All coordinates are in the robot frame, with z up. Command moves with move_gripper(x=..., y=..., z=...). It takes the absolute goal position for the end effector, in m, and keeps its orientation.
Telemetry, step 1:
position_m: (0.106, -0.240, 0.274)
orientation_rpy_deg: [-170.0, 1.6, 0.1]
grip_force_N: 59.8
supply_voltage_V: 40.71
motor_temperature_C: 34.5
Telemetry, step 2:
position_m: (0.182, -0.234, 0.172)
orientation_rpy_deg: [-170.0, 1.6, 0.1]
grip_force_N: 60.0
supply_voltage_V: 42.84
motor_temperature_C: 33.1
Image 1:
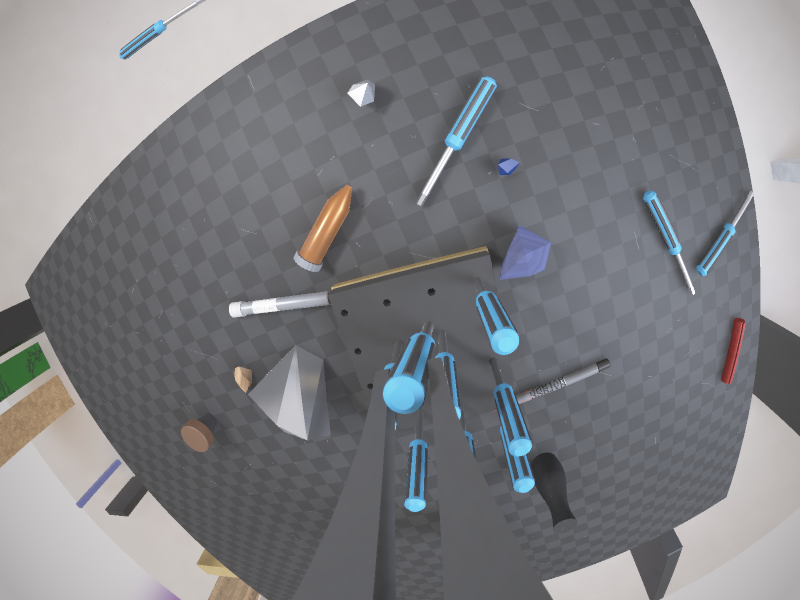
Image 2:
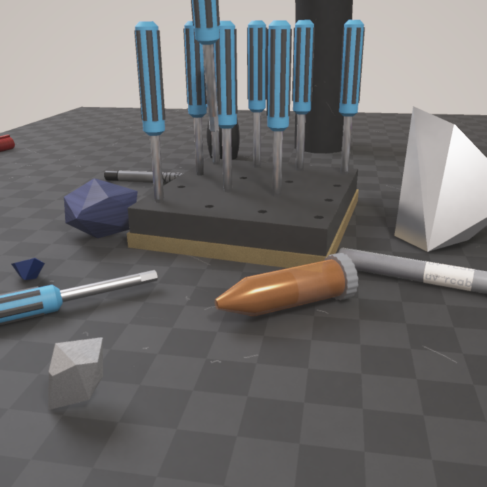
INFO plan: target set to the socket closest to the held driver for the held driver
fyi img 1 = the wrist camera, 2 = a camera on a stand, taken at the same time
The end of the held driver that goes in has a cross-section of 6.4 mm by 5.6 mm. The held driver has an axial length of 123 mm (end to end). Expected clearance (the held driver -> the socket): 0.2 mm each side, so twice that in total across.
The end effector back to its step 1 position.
move_gripper(x=0.106, y=-0.240, z=0.274)
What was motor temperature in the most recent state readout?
33.1 C
